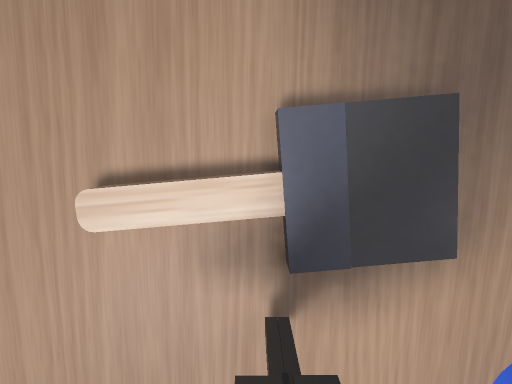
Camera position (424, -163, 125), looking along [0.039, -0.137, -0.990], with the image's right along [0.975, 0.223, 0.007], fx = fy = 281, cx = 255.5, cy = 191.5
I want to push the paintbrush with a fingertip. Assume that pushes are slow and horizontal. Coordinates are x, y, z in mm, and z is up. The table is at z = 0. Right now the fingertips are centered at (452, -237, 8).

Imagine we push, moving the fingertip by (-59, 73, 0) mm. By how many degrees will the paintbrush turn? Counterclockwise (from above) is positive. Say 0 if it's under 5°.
-27

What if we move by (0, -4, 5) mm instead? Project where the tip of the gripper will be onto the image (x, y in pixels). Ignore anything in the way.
(275, 342)
